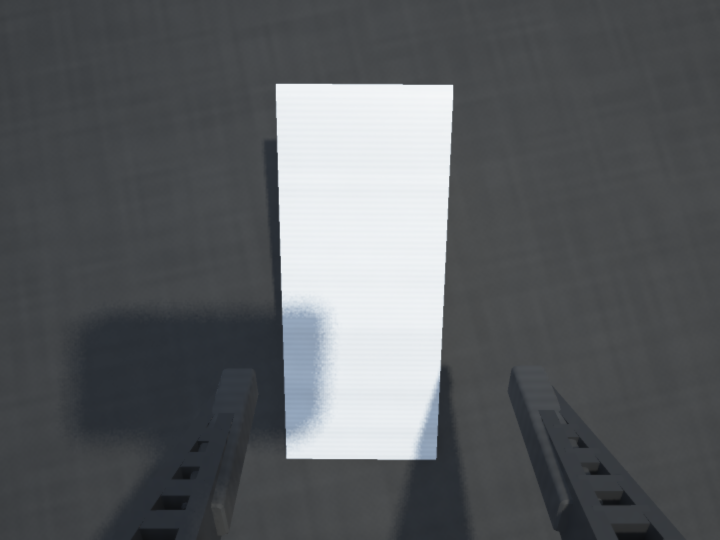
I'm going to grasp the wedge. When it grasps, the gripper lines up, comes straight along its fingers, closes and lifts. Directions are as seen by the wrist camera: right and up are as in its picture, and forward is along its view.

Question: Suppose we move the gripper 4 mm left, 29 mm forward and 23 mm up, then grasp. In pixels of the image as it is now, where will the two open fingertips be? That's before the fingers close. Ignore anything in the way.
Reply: [261, 284] and [468, 282]

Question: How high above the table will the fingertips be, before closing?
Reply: 38 mm

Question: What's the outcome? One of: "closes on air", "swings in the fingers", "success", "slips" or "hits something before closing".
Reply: closes on air
